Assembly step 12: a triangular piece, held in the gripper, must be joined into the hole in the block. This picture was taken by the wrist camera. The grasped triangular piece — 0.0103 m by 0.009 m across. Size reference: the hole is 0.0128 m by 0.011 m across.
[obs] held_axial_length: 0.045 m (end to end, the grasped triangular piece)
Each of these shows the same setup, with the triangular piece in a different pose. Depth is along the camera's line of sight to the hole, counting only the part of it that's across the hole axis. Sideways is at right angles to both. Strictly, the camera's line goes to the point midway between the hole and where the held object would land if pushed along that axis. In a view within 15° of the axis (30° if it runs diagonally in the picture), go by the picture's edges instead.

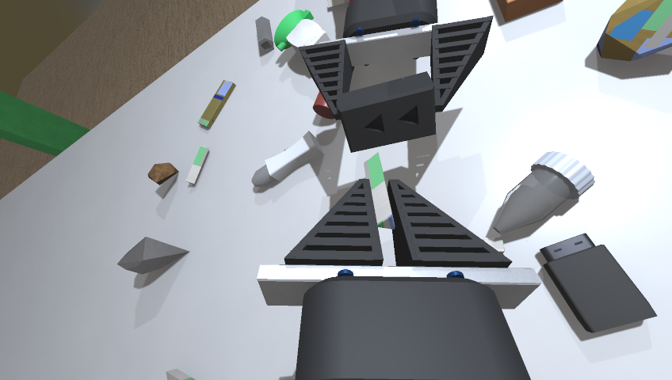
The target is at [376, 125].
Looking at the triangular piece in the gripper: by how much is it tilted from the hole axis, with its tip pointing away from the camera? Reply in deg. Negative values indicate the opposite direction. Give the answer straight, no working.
2

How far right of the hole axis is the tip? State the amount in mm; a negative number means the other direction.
-4

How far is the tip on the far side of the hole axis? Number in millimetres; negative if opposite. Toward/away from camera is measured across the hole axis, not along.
9

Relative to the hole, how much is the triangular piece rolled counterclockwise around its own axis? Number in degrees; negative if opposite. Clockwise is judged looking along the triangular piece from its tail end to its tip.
1

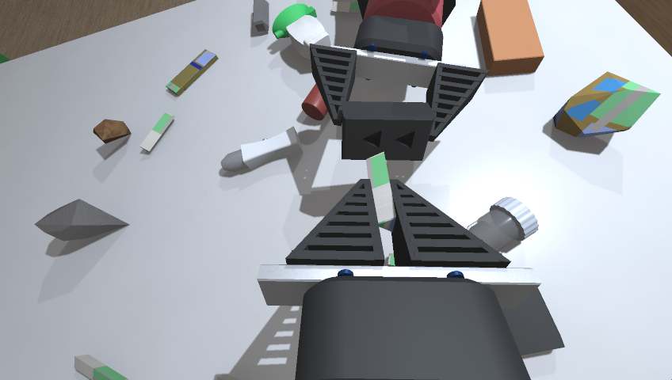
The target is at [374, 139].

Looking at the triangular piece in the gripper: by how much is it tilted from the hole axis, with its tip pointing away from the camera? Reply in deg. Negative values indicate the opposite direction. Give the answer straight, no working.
0

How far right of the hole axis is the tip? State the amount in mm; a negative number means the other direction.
0

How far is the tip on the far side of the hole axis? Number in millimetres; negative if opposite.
0

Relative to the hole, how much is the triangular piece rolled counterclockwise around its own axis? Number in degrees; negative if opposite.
0

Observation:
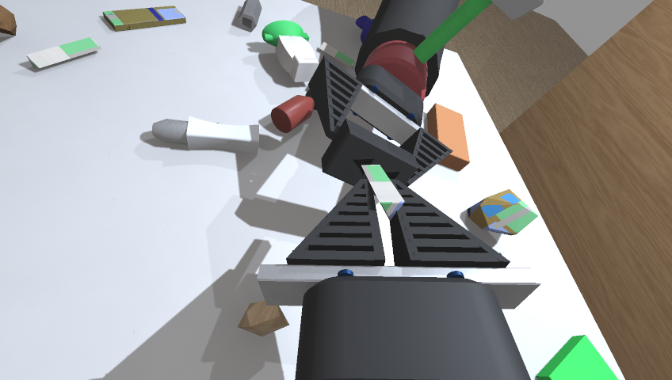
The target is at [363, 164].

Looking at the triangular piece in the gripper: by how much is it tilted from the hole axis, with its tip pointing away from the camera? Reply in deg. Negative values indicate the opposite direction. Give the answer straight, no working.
10

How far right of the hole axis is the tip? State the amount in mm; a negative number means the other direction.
3

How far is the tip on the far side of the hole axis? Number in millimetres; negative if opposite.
-2

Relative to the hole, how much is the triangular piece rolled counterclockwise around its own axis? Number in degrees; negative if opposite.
-2

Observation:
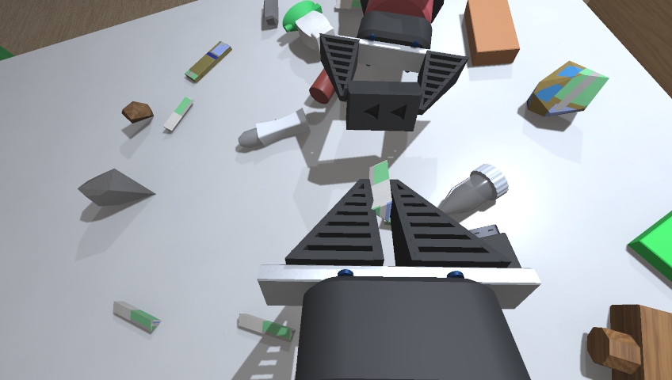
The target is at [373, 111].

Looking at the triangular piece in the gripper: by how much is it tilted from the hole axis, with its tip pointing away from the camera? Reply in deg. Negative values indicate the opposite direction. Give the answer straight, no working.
17

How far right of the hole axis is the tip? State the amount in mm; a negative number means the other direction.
-1

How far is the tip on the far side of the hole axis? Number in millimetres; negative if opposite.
0

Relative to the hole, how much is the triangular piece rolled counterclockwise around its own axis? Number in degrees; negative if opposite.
1

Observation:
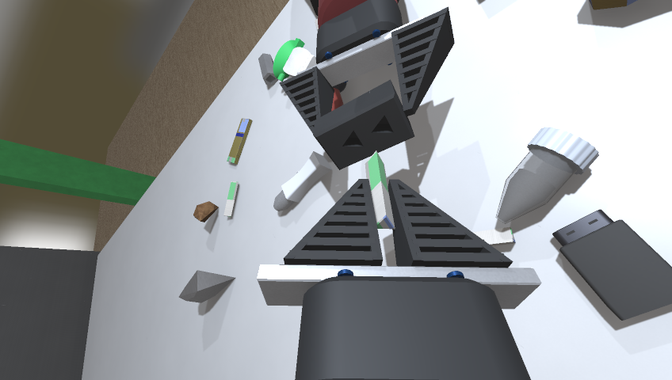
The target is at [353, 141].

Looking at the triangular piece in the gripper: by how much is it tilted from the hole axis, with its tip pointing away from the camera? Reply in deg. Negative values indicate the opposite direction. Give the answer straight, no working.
1

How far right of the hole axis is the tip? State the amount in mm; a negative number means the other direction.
11

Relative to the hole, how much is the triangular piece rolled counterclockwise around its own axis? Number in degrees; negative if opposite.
-1

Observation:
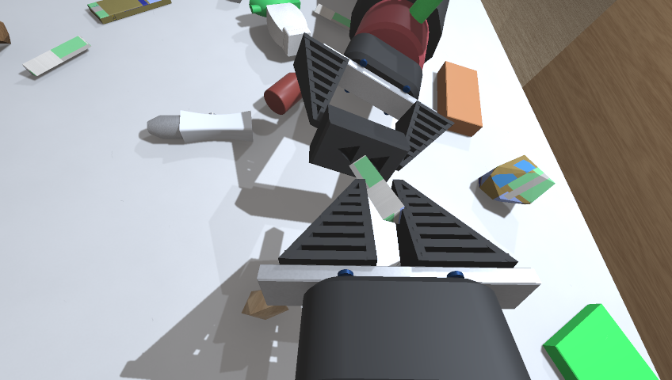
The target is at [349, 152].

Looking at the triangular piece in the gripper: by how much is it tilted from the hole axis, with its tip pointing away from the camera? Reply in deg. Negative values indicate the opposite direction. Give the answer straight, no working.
4

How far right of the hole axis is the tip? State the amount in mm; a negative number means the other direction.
4

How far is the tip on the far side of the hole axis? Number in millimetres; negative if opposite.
1

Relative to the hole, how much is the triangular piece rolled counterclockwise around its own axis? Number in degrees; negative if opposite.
23

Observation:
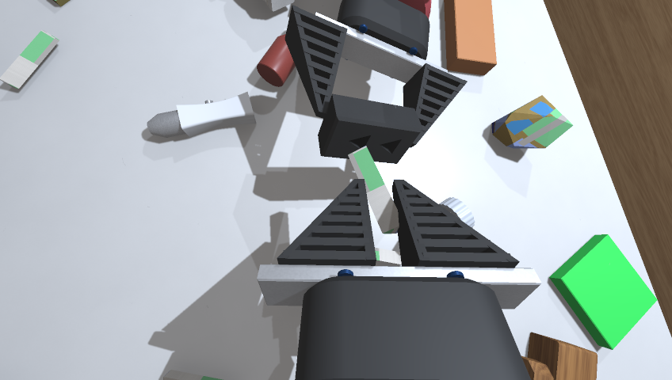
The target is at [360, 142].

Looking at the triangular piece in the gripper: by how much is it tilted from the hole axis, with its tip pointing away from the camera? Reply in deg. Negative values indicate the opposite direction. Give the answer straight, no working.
-6

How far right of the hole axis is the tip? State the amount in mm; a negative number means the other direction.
-2

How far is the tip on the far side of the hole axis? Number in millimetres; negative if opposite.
-5

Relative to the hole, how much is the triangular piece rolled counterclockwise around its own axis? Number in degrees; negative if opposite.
9

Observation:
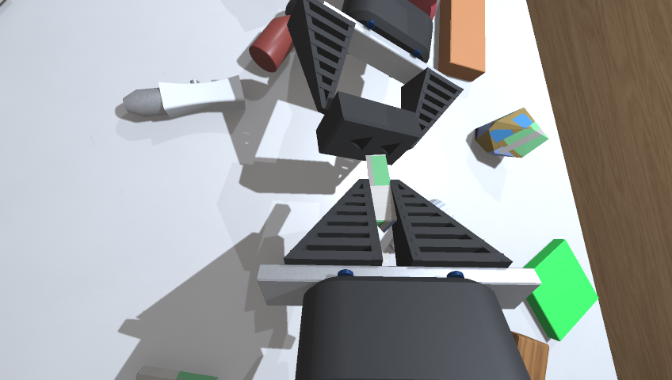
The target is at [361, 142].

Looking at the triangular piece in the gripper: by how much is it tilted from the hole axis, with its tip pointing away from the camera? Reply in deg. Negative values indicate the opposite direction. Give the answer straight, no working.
18

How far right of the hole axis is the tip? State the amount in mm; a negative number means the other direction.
5

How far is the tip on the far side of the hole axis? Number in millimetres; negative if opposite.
3

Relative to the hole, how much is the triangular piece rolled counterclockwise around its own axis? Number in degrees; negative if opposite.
-2
